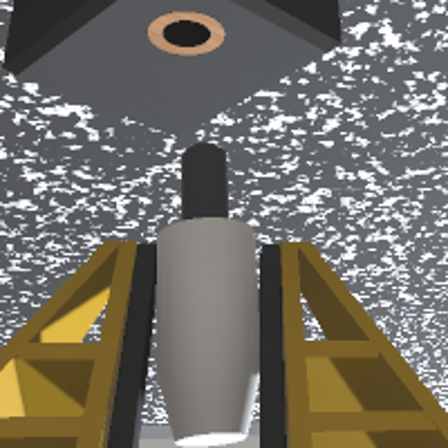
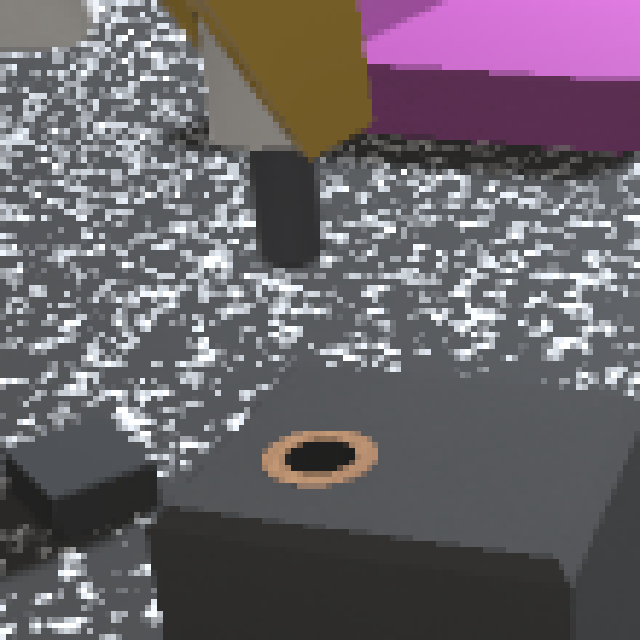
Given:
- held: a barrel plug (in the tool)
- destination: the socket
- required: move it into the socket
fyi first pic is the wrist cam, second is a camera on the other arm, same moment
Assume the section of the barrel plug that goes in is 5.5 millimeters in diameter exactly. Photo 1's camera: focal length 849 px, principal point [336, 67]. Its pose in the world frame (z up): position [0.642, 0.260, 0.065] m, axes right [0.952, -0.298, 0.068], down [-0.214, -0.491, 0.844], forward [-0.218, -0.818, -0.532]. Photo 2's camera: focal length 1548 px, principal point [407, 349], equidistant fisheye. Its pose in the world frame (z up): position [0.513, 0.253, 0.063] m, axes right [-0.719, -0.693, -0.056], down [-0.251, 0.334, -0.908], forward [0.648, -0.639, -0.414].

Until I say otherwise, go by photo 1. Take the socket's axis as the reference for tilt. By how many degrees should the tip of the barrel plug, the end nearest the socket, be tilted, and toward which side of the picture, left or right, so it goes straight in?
2° to the right

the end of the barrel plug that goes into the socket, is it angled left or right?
left

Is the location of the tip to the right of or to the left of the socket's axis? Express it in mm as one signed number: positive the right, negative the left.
2.5

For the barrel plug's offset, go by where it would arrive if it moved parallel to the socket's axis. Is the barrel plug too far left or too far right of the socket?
right

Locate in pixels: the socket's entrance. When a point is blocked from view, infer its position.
[186, 33]

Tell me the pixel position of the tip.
[203, 149]

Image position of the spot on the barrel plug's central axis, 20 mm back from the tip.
[208, 315]

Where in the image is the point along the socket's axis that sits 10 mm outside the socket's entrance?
[184, 100]

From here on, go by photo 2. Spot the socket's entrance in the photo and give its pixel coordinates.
[319, 457]

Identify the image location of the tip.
[292, 261]

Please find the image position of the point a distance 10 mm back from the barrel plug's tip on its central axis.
[281, 143]

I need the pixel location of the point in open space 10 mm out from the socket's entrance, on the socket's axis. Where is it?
[310, 349]

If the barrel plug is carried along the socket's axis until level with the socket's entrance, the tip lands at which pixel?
[309, 444]

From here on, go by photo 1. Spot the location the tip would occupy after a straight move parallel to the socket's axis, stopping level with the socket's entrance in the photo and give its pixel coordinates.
[205, 33]
